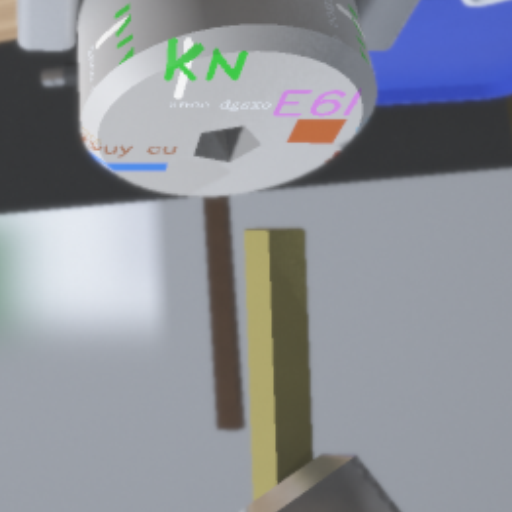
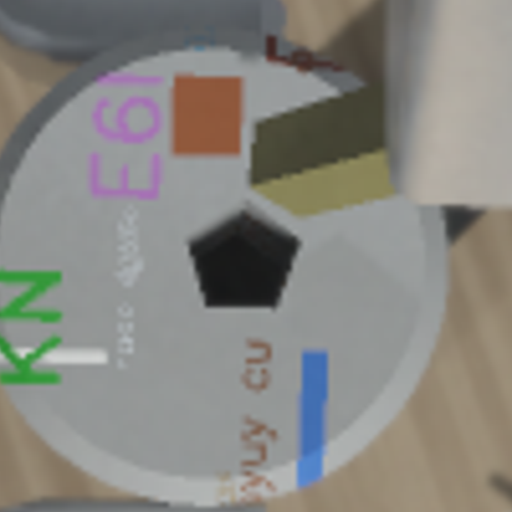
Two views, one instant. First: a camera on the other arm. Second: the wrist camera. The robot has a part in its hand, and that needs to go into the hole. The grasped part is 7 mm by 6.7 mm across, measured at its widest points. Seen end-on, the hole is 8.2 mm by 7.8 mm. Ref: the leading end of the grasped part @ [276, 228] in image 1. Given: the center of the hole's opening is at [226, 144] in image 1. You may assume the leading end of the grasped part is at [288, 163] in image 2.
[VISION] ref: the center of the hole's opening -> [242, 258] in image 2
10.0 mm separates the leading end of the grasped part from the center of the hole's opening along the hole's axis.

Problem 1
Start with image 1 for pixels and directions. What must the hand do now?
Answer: Tilt the part's rear end 7° right and 28° towards the camera, pivoting on its tip. Twist it 23° counterclockwise, as seen from its rear end. Move the part 4.2 mm left and 4.0 mm towards the camera. Then push it straight in.
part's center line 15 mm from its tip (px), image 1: [280, 356]
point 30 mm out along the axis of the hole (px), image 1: [261, 392]
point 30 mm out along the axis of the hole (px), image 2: [258, 201]
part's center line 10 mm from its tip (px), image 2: [374, 139]
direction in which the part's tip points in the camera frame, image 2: [-0.47, 0.00, 0.89]
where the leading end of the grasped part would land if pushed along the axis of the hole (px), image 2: [281, 185]
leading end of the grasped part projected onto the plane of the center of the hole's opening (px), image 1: [264, 155]
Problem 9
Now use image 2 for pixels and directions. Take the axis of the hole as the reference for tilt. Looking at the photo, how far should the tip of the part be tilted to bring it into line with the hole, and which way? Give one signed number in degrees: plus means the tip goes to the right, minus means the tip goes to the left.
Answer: 29°
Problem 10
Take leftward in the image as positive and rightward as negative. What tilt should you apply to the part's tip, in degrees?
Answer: -29°
